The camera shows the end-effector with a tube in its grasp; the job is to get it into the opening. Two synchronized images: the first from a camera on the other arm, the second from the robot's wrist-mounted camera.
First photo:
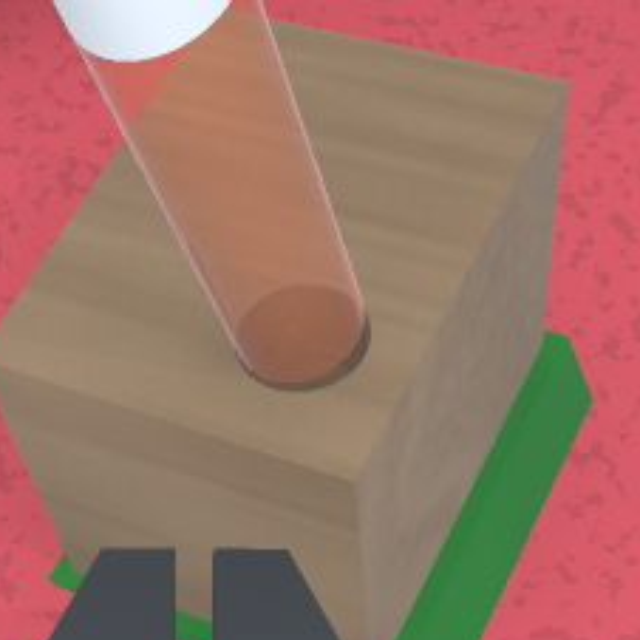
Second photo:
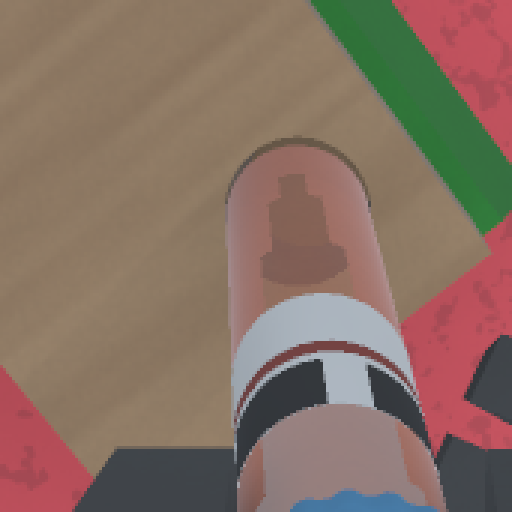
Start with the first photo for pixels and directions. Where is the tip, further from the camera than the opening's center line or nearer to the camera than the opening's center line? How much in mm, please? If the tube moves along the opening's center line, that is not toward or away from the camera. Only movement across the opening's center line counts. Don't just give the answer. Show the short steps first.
Tip at (300, 328), opening at (302, 337)
Gap along the axis ≈ 1.4 mm
Pushed straight in, it lands at (301, 337)
Its miss has a component of 0.2 px further from the camera
Scale that way ≈ 7.22 px/mm
Offset = 0.2 / 7.22 = 0.0 mm
Answer: 0.0 mm

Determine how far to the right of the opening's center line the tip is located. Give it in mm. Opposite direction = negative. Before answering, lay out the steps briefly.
Tip at (300, 328), opening at (302, 337)
Gap along the axis ≈ 1.4 mm
Pushed straight in, it lands at (301, 337)
Its miss has a component of 0.6 px to the left
Scale that way ≈ 9.33 px/mm
Offset = 0.6 / 9.33 = 0.1 mm
Answer: -0.1

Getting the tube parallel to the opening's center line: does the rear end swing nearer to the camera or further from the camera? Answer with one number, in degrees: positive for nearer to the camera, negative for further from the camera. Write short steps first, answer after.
Tip at (300, 328)
30 mm back along its center line: (222, 145)
If it were straight, that would be at (269, 98)
The difference has a component of 31.7 px nearer to the camera
At about 8.07 px/mm, that's 31.7 / 8.07 = 3.9 mm
Its rear end leans asin(3.9 / 30) = 7° that way, so its tip points further from the camera
Answer: -7
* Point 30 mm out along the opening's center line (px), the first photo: (272, 112)
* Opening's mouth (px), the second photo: (297, 212)
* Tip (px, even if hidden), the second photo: (297, 213)
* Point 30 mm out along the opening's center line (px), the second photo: (287, 239)
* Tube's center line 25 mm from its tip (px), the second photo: (308, 289)
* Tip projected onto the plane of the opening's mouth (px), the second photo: (297, 212)

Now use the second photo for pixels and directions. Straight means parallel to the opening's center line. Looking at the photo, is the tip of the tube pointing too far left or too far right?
It's pointing too far left.
